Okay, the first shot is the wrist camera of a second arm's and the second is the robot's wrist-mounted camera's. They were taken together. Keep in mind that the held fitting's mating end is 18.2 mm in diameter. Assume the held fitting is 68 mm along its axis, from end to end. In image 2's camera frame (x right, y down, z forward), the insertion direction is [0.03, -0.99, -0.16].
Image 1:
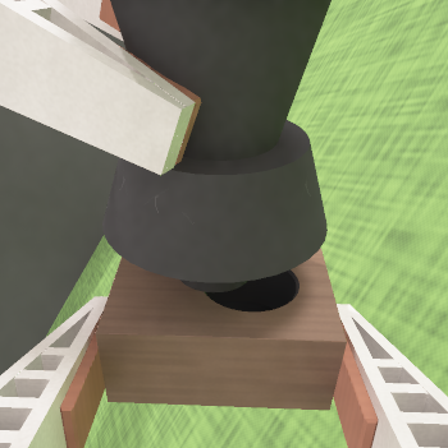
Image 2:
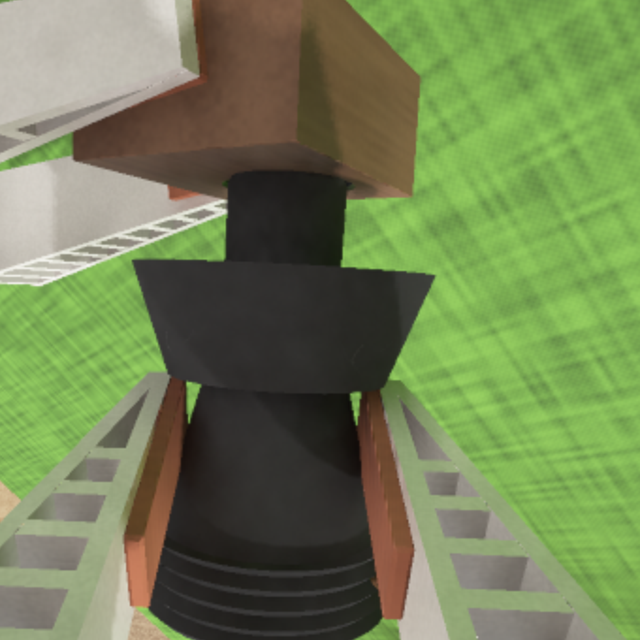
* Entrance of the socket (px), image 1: (249, 281)
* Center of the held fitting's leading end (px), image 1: (213, 269)
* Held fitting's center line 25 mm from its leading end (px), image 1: (216, 163)
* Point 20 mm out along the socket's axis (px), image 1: (256, 197)
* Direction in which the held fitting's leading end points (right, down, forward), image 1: [-0.01, 0.76, 0.65]
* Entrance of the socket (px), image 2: (288, 186)
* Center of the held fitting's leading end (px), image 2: (287, 179)
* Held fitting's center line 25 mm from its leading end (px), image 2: (277, 343)
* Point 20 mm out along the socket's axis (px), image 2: (283, 309)
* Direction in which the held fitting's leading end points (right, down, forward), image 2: [0.05, -0.98, -0.18]
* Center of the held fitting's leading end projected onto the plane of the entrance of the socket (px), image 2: (287, 177)
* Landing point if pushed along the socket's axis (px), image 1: (213, 271)
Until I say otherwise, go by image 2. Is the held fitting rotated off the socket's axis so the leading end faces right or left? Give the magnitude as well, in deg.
Right, 1.3°
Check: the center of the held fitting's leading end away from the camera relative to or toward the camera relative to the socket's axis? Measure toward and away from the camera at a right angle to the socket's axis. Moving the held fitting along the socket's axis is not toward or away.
Toward
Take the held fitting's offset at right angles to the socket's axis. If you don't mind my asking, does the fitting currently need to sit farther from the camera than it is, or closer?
farther
